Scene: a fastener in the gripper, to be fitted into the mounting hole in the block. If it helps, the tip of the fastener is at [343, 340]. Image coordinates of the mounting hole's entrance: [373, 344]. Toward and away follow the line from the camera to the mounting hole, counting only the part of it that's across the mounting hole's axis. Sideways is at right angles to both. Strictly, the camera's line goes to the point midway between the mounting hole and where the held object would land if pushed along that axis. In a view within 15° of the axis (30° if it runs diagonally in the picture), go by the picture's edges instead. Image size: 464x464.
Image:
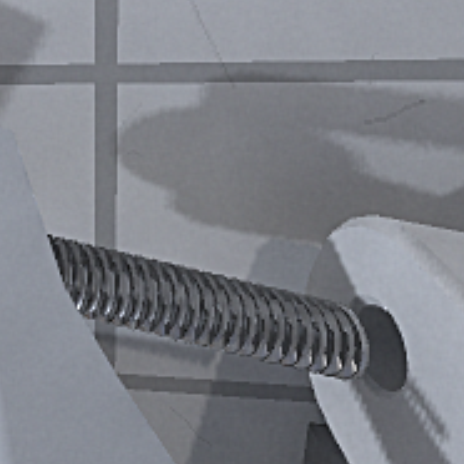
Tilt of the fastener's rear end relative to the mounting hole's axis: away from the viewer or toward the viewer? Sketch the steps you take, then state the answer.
Tip at [343, 340]
20 mm back along its center line: [122, 288]
If it were straight, that would be at [109, 291]
The difference has a component of 10.8 px toward the viewer
At about 3.77 px/mm, that's 10.8 / 3.77 = 2.9 mm
Its rear end leans asin(2.9 / 20) = 8° that way, so its tip points away from the viewer
Final answer: toward
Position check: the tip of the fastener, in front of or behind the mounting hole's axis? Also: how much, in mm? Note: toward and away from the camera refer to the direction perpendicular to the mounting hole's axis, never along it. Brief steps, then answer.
Tip at [343, 340], mounting hole at [373, 344]
Gap along the axis ≈ 1.1 mm
Pushed straight in, it lands at [356, 343]
Its miss has a component of 17.1 px away from the viewer
Scale that way ≈ 8.25 px/mm
Offset = 17.1 / 8.25 = 2.1 mm
Final answer: behind, 2.1 mm
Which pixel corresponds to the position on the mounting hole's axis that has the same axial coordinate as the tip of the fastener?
[359, 341]
